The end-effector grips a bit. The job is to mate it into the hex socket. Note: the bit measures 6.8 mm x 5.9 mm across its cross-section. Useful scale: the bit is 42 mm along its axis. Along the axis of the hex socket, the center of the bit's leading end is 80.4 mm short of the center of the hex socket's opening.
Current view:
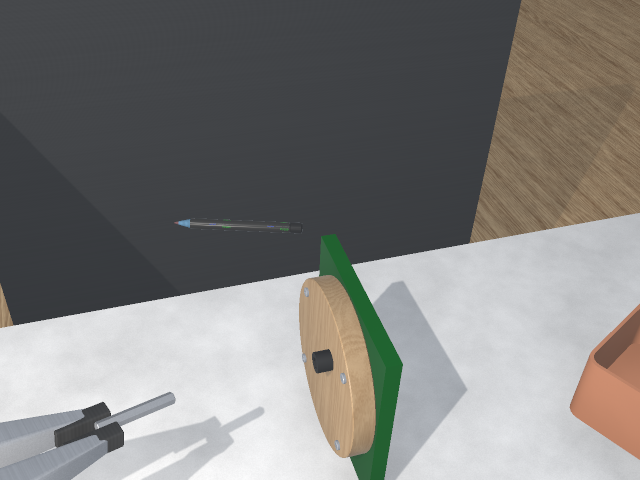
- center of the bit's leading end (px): (172, 397)
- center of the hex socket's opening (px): (315, 362)
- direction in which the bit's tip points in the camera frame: [0.77, -0.24, 0.58]
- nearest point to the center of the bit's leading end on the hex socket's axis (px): (171, 392)
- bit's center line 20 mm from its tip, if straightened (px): (134, 405)
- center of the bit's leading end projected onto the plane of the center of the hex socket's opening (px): (319, 367)

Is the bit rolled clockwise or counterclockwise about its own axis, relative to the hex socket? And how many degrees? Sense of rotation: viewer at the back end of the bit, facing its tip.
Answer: Can't tell exactly from this view: probably between 20° clockwise and 16° counterclockwise. I'd look again from closer, or from another side.

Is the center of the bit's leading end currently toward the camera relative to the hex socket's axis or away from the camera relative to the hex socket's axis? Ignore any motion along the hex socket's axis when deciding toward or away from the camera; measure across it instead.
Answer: toward

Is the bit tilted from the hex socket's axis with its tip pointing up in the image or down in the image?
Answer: up

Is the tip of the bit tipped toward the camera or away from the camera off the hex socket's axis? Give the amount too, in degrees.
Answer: 20° away

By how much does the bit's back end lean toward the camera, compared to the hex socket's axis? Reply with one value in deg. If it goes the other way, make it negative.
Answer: 20
